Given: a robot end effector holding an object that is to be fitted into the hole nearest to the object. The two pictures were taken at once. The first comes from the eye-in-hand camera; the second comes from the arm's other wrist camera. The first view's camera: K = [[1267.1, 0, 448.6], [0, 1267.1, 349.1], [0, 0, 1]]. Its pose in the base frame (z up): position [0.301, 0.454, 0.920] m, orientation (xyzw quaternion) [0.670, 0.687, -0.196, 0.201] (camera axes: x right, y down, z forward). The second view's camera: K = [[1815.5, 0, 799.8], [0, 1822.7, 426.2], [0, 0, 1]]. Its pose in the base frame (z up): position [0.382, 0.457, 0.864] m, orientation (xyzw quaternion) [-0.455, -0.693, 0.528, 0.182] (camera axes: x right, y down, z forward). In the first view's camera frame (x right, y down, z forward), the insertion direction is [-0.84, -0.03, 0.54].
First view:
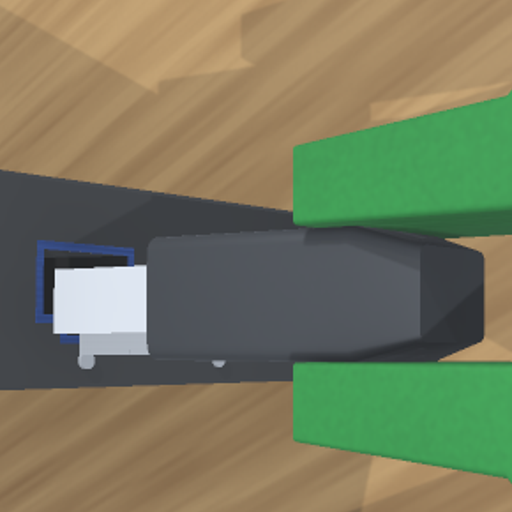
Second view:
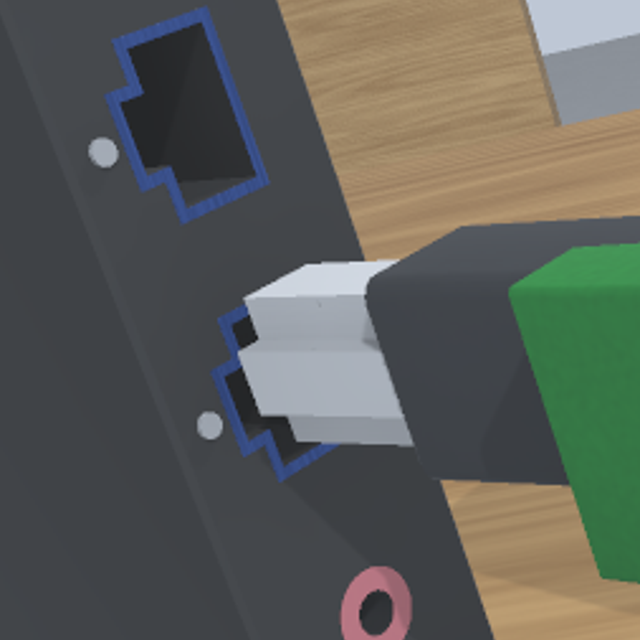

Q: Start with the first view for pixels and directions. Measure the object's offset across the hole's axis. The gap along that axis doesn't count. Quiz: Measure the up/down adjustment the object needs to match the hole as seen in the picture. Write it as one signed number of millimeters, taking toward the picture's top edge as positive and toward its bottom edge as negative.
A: +2 mm

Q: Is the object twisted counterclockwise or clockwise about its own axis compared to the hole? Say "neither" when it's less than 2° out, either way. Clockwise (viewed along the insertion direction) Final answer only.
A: neither

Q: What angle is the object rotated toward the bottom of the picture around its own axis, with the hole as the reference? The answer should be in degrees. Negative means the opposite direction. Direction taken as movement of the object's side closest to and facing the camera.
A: 0.0

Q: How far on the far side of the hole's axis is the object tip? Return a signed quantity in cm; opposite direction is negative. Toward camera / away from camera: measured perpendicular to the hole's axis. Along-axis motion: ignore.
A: -0.3

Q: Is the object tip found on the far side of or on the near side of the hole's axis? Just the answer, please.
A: Near side

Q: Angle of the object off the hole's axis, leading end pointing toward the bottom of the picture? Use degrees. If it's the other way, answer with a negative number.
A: 1.3

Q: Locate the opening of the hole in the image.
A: [86, 284]

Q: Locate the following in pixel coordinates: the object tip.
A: [95, 303]

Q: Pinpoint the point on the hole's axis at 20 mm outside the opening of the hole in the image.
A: [220, 283]

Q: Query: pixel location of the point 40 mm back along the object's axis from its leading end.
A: [402, 296]

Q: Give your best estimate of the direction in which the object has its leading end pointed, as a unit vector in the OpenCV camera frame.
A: [-0.84, 0.00, 0.54]

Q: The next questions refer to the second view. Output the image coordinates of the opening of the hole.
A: [290, 377]

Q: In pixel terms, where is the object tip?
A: [299, 352]

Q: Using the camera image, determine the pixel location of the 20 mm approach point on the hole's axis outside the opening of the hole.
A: [474, 381]

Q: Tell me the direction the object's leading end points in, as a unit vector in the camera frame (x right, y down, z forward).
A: [-0.84, -0.02, 0.55]

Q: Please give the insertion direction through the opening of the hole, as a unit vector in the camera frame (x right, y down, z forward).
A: [-0.82, -0.03, 0.57]

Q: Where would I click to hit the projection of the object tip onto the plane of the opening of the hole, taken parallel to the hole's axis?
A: [255, 352]

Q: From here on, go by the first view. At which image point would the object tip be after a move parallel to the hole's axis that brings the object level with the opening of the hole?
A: [63, 303]

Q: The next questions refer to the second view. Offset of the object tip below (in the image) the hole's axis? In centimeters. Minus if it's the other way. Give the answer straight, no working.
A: -0.2
